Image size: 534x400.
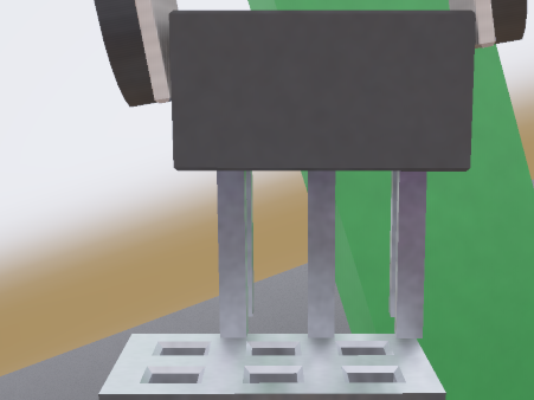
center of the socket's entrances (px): (273, 360)
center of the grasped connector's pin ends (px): (321, 323)
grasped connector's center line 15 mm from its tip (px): (321, 166)
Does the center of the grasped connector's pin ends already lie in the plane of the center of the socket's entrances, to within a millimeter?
yes
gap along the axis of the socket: 0.3 mm
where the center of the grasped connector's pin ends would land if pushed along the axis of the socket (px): (321, 326)
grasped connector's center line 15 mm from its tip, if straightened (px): (323, 166)
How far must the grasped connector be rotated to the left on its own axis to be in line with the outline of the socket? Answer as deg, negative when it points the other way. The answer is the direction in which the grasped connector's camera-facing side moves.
-3
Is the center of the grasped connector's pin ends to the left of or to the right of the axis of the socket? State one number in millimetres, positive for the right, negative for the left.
4.3
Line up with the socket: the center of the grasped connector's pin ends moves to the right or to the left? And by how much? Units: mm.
left, 4.3 mm
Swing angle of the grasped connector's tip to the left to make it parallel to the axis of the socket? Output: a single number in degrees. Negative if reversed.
0
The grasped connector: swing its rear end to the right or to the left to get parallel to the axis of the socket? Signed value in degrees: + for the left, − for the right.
0
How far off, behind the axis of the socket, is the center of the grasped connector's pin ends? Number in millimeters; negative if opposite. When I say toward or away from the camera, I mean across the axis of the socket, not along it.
12.0
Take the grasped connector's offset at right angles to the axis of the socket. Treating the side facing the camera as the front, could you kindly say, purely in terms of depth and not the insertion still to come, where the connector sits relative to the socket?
Behind it
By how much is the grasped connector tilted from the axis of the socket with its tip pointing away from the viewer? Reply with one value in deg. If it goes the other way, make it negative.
1
